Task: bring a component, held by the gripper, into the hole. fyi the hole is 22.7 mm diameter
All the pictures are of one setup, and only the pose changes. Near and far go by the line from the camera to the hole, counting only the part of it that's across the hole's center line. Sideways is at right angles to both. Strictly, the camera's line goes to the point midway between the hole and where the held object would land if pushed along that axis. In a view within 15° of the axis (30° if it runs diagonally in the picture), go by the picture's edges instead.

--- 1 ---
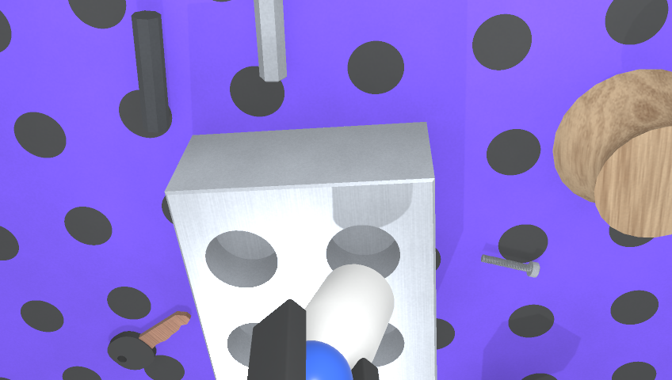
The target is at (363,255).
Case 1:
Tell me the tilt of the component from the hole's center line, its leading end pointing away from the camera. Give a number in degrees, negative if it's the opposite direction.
15.1
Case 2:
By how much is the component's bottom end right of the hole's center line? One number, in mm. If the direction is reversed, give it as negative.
-1
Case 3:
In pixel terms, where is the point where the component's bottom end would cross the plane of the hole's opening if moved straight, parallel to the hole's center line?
(358,263)

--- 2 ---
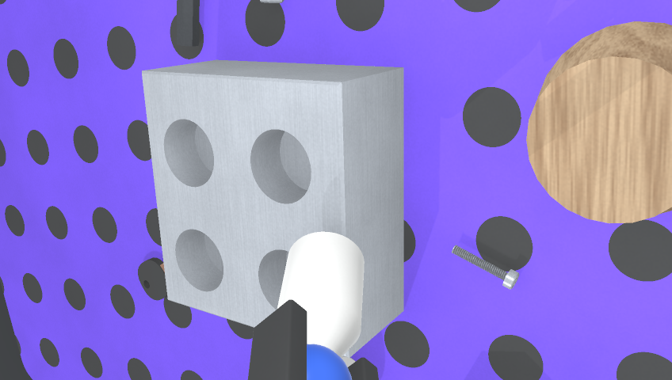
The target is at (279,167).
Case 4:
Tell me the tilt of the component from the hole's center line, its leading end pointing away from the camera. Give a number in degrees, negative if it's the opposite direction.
17.1
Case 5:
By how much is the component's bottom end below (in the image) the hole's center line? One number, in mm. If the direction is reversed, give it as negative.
30
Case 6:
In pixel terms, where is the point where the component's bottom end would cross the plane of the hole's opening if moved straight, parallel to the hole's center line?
(338,253)

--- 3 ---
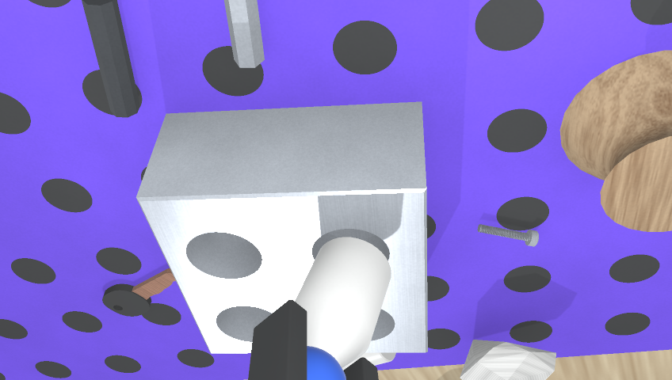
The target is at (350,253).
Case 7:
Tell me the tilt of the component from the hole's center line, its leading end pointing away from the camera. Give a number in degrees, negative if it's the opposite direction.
12.9
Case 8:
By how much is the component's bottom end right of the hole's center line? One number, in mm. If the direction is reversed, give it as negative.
1
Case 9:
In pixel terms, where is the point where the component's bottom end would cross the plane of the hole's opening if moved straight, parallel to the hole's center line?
(354,248)

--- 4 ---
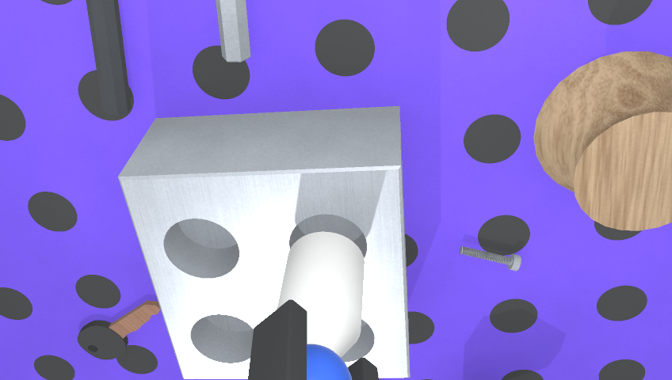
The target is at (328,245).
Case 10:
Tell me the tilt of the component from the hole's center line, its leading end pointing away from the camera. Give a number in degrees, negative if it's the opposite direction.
0.0
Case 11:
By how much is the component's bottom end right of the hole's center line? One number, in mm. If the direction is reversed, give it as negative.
0
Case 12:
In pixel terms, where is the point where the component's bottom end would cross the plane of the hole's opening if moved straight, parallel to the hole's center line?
(328,245)

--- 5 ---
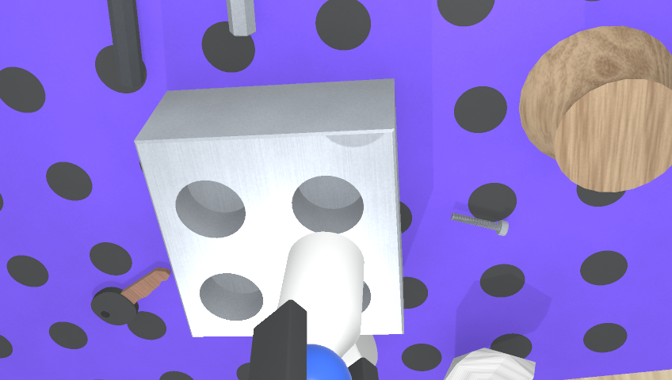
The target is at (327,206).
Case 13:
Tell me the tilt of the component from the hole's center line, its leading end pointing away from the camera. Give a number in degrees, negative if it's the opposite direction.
0.0
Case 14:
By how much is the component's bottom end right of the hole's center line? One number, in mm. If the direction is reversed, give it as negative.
2
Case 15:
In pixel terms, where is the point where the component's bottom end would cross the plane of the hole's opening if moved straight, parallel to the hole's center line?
(332,208)

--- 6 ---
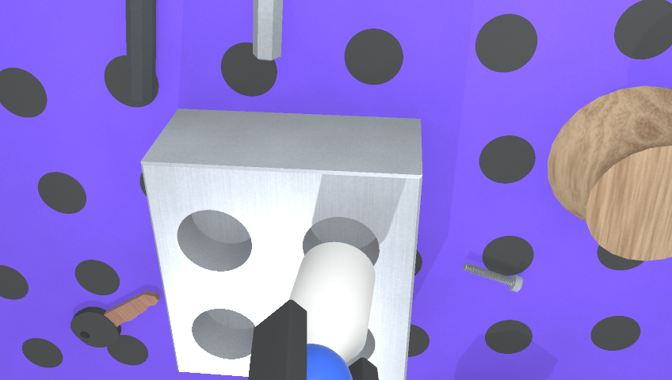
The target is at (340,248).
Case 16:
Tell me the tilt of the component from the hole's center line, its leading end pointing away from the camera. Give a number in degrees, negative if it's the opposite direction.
3.1
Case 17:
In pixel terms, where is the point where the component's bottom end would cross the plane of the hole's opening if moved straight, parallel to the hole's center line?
(340,255)

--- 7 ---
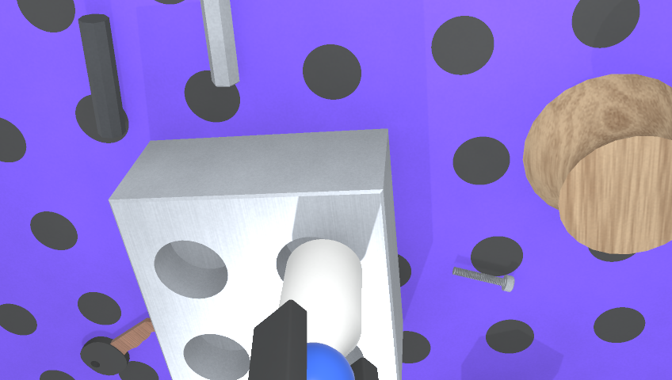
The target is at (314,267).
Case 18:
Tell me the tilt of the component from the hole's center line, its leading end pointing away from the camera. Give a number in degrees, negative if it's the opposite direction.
4.6
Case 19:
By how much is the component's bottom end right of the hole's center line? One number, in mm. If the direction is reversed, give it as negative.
3
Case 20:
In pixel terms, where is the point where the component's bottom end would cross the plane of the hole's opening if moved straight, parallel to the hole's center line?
(326,259)

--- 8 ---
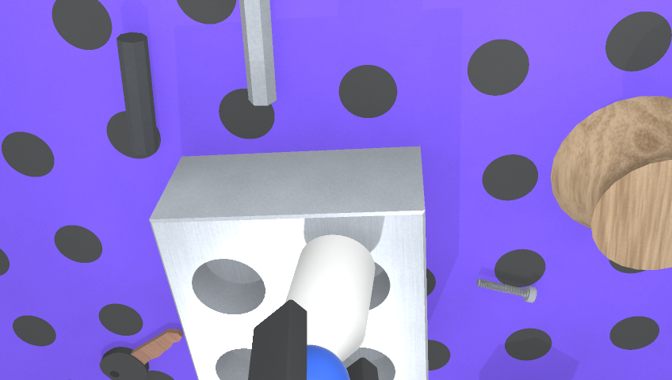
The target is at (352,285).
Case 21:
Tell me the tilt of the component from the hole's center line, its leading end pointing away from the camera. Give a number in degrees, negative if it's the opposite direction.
0.6
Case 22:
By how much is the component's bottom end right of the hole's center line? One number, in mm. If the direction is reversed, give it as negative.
-5
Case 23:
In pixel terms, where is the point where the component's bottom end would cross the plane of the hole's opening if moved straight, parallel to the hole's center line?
(338,252)
